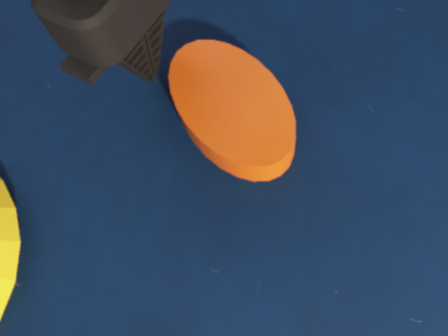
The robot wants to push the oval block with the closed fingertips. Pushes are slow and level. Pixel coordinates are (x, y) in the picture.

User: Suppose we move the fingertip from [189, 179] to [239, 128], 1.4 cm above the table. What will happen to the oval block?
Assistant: It slides, and turns counterclockwise by about 20° (seen from above).
